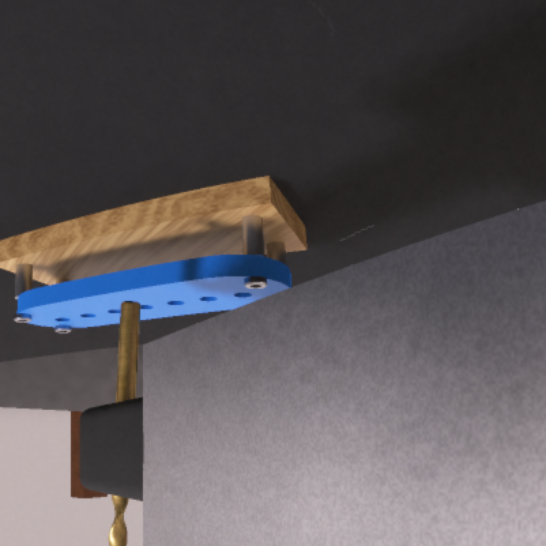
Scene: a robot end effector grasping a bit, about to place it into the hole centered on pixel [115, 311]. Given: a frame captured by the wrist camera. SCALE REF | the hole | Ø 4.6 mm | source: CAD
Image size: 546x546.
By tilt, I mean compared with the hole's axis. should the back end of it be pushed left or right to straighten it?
right
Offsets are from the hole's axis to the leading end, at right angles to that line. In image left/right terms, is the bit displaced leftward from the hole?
No
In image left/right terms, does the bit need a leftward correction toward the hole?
Yes
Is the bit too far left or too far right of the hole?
right
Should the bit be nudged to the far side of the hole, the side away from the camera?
Yes
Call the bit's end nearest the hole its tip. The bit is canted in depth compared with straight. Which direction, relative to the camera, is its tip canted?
Toward the camera
